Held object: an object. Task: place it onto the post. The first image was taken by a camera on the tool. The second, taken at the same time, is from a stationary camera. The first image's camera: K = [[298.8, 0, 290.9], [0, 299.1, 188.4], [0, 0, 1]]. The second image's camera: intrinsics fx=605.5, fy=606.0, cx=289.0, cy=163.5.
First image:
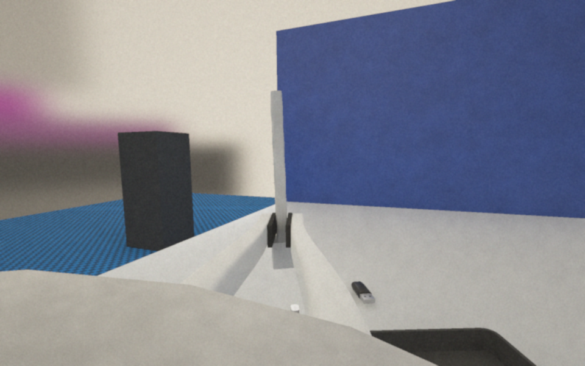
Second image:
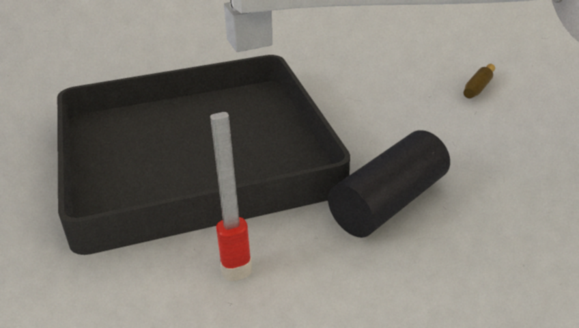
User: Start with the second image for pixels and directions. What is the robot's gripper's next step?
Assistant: Shift the object 11.9 mm to the left and 3.3 mm further from the camera. Then push it straight on.

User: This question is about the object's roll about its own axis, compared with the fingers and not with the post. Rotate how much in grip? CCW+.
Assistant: -8°

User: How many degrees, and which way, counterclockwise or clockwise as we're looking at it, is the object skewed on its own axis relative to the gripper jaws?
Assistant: 8 degrees counterclockwise
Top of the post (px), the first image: [294, 307]
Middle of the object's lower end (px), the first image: [283, 263]
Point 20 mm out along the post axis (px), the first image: [294, 269]
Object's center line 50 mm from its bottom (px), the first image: [278, 154]
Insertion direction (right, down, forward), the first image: [0.01, 0.99, 0.12]
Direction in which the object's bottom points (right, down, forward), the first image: [0.04, 0.99, 0.13]
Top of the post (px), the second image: [219, 115]
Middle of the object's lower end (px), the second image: [249, 42]
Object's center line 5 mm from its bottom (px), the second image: [248, 27]
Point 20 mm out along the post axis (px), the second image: [213, 62]
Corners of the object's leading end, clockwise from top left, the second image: [226, 39], [262, 32], [273, 45], [236, 53]
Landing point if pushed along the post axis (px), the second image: [255, 118]
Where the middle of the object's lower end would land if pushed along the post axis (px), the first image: [284, 320]
